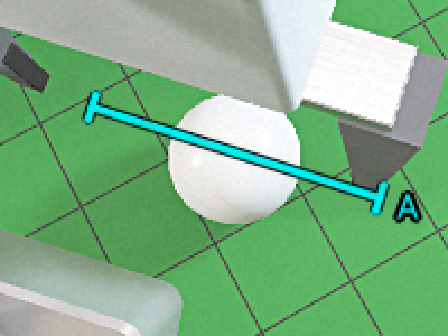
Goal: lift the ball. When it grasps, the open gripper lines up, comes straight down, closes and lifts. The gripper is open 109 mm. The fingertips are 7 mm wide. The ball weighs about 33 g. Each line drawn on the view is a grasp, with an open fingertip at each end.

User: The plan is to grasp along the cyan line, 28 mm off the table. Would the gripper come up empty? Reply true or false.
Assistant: false
